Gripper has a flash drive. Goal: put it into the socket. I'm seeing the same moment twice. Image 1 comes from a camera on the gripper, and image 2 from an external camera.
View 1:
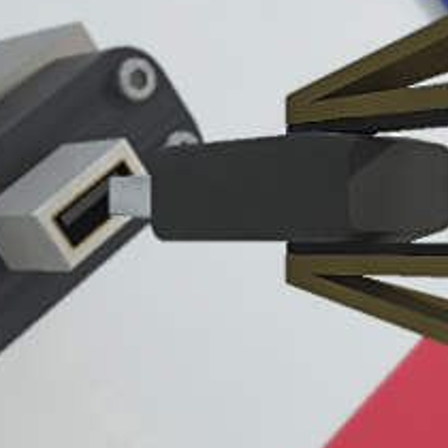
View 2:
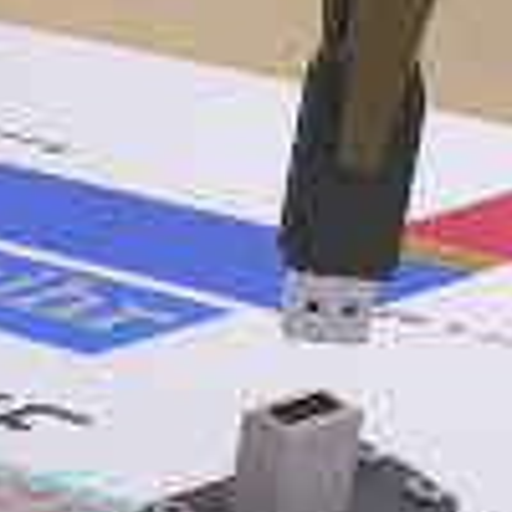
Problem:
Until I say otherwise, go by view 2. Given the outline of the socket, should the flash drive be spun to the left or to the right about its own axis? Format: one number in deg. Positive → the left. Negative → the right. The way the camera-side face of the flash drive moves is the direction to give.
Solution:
-37
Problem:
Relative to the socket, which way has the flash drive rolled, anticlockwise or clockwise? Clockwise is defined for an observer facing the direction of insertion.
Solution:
clockwise
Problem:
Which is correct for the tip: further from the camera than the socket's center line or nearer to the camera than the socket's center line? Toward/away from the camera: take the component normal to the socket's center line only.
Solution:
further
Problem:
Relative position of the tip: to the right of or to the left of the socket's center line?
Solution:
right
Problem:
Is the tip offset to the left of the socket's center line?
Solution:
no
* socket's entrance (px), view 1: (98, 203)
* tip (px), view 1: (153, 197)
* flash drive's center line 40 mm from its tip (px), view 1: (368, 187)
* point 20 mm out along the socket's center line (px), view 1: (185, 200)
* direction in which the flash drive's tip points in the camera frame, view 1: [-0.62, 0.00, 0.78]
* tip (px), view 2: (322, 336)
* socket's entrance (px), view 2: (304, 408)
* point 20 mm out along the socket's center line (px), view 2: (326, 285)
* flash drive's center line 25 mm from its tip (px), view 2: (349, 180)
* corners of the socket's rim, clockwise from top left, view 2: (263, 410), (321, 392), (345, 407), (287, 425)
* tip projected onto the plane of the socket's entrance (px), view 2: (309, 407)
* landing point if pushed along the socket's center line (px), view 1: (104, 200)
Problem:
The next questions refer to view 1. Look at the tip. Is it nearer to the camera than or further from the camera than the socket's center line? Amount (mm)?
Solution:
further, 1 mm
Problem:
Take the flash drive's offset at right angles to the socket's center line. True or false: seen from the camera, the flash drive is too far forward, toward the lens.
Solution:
False
